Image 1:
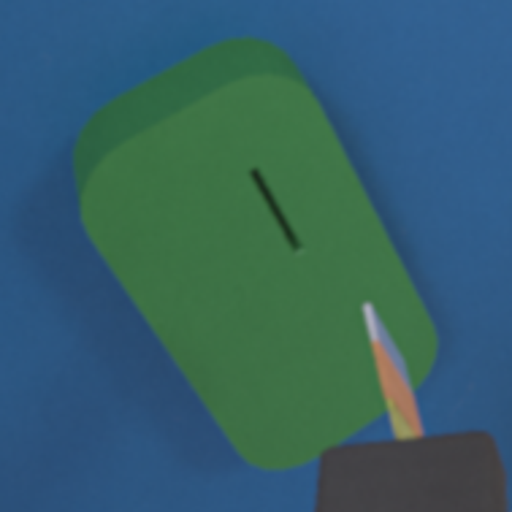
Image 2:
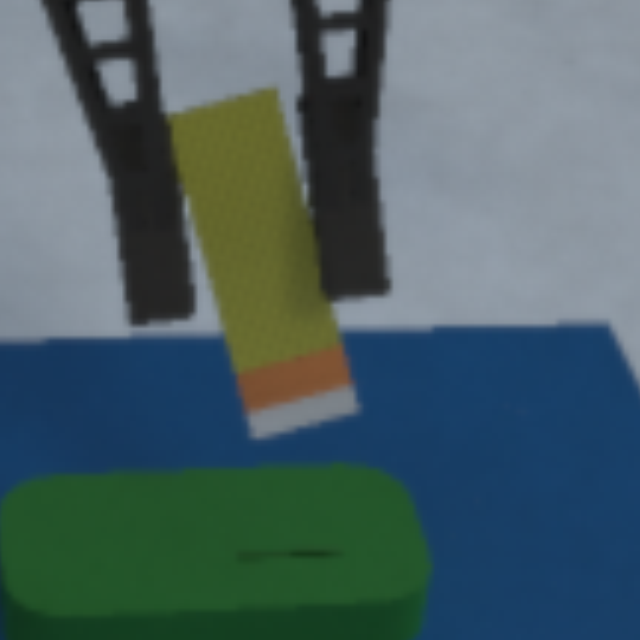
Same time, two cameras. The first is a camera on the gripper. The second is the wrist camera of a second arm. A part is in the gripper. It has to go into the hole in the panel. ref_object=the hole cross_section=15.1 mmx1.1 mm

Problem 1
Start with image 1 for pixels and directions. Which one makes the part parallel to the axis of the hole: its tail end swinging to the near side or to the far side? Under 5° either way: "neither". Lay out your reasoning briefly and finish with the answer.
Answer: If it were straight, the part would be seen about 46° from end-on
It's seen about 63° from end-on
Its tail end leans 63 - 46 = 17° to the far side, so its leading end points to the near side
Final answer: near side
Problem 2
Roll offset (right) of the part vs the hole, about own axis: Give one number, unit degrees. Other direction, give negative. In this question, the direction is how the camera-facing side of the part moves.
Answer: 1
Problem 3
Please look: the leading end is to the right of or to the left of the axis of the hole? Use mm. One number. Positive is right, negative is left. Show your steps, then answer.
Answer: Leading end at (384, 334), hole at (276, 212)
Gap along the axis ≈ 27.3 mm
Pushed straight in, it lands at (313, 194)
Its miss has a component of 40.9 px right
Scale that way ≈ 7.86 px/mm
Offset = 40.9 / 7.86 = 5.2 mm
Final answer: 5.2
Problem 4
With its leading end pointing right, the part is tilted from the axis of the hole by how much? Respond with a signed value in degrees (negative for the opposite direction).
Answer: 12
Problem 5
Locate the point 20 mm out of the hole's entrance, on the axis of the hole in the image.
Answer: (321, 313)
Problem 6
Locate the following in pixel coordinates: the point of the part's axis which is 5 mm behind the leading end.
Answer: (395, 378)
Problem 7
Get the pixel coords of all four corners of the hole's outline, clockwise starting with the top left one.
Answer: (249, 173), (256, 168), (302, 249), (295, 253)
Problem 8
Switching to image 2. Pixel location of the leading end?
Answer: (306, 424)
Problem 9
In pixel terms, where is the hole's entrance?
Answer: (289, 553)
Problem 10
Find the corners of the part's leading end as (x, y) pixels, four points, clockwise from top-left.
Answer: (253, 437), (358, 409), (359, 411), (253, 439)
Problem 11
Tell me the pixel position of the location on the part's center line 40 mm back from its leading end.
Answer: (232, 149)
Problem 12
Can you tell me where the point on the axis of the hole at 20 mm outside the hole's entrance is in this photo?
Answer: (300, 444)
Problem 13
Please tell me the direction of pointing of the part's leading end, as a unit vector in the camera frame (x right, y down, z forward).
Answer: [0.27, 0.85, 0.45]
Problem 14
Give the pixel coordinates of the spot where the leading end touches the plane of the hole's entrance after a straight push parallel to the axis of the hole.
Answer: (290, 577)
